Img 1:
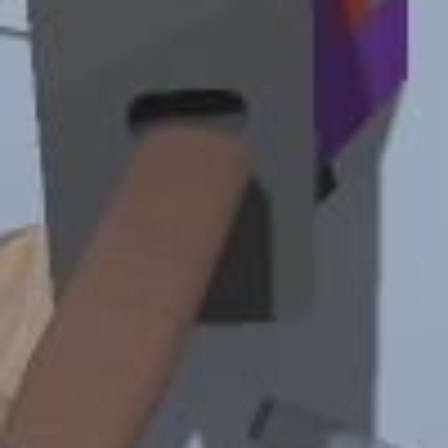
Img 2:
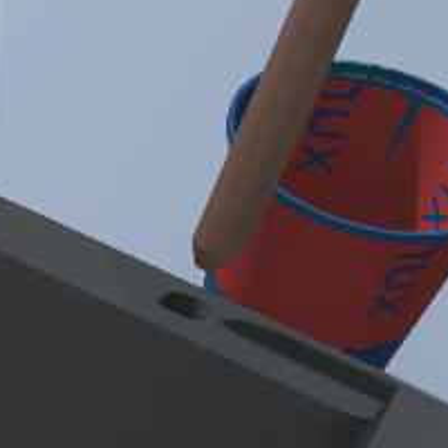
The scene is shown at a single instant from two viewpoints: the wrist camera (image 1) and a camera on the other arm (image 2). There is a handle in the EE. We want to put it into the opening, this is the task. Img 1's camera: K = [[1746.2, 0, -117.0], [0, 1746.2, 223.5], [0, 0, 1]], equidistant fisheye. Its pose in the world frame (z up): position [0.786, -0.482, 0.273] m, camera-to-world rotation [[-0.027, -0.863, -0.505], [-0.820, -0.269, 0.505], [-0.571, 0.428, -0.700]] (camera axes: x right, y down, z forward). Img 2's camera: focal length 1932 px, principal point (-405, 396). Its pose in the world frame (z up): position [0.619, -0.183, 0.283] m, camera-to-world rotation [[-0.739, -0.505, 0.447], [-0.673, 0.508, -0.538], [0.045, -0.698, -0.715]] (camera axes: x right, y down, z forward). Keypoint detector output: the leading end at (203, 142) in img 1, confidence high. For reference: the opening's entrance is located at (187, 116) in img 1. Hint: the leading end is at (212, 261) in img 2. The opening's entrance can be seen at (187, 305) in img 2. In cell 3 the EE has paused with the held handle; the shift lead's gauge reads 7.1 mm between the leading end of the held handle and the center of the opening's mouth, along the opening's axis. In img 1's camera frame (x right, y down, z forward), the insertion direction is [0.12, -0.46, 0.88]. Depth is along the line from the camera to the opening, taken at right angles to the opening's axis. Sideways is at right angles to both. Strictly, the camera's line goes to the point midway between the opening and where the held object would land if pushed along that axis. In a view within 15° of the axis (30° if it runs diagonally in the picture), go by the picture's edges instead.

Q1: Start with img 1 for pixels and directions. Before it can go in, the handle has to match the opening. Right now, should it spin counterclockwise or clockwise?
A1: counterclockwise
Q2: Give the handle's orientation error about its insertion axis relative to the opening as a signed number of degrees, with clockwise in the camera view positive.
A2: 6°
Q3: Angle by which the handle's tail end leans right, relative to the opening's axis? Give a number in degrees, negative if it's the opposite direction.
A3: -13
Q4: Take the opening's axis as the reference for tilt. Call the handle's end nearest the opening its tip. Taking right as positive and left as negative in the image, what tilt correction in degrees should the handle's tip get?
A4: -13°
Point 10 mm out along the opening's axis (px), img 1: (190, 150)
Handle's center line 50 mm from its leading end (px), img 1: (105, 358)
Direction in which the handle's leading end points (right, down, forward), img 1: [0.35, -0.46, 0.82]
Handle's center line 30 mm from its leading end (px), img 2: (294, 75)
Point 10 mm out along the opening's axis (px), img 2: (216, 243)
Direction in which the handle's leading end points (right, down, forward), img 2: [-0.20, 0.81, 0.55]
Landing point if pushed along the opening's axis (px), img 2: (192, 305)
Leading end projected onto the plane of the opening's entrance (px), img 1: (201, 118)
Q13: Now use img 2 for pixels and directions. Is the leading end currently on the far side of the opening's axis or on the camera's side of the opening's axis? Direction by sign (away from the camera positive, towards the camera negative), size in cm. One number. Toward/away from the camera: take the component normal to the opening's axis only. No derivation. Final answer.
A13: 0.17
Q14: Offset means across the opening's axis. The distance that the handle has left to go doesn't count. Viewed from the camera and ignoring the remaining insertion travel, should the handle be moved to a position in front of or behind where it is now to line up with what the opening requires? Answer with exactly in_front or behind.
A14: in_front
